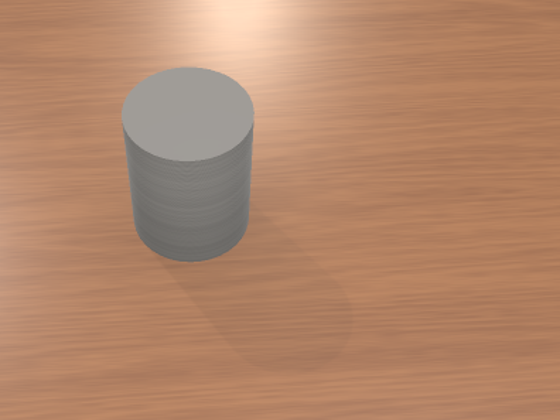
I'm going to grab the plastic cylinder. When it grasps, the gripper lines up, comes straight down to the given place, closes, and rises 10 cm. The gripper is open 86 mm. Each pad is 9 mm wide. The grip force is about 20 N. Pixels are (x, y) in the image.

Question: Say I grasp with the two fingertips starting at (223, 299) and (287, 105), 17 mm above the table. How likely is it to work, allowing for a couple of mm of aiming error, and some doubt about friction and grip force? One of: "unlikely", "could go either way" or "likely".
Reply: could go either way
